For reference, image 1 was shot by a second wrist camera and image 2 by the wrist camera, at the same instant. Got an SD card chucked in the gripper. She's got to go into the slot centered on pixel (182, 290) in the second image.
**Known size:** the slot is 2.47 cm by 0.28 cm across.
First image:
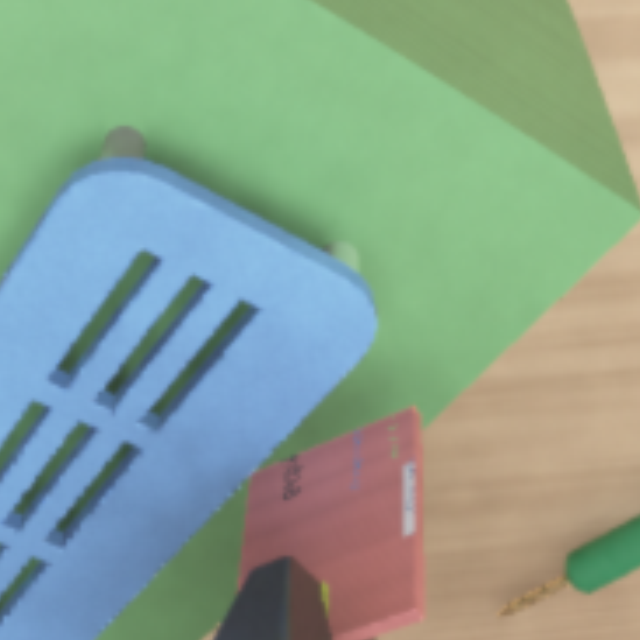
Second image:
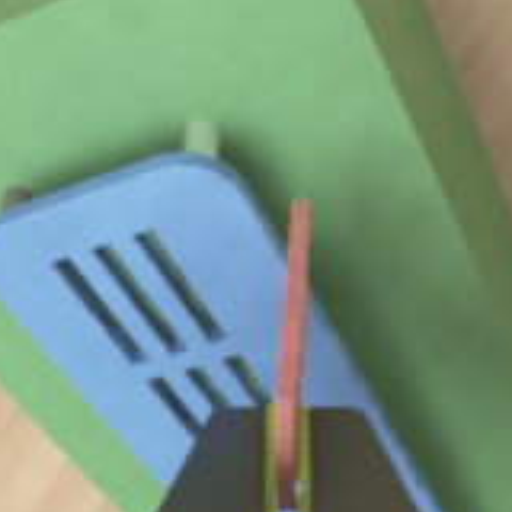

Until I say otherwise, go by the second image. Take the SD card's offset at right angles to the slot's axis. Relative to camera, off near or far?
Near
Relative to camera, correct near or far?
Far
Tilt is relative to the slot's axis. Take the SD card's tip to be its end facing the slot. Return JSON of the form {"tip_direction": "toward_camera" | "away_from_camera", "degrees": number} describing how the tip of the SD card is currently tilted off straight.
{"tip_direction": "toward_camera", "degrees": 2}
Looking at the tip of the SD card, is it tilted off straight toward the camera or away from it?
Toward
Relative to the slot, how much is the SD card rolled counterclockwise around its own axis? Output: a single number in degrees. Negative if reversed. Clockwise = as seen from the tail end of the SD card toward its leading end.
-23
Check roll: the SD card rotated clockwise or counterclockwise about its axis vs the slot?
clockwise
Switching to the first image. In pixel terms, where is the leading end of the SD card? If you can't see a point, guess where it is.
(333, 445)
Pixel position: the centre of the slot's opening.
(197, 370)
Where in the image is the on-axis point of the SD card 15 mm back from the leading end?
(329, 533)
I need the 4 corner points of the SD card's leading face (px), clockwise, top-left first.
(250, 472), (413, 404), (421, 415), (259, 482)
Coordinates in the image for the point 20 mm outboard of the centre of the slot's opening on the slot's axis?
(187, 490)
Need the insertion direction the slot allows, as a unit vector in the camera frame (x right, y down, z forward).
[-0.01, -0.72, 0.69]
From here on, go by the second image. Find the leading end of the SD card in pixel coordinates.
(299, 264)
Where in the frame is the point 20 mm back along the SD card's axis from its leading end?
(291, 381)
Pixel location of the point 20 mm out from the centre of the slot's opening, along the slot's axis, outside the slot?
(173, 399)
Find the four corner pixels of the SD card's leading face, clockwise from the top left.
(292, 200), (308, 201), (306, 322), (292, 321)
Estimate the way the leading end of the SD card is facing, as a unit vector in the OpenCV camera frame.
[0.06, -0.74, 0.67]
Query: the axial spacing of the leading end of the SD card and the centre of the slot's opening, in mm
3.9
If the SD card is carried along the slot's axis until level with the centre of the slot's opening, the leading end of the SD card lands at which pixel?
(299, 244)
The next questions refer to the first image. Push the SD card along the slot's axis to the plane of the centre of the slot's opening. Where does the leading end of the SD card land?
(333, 423)
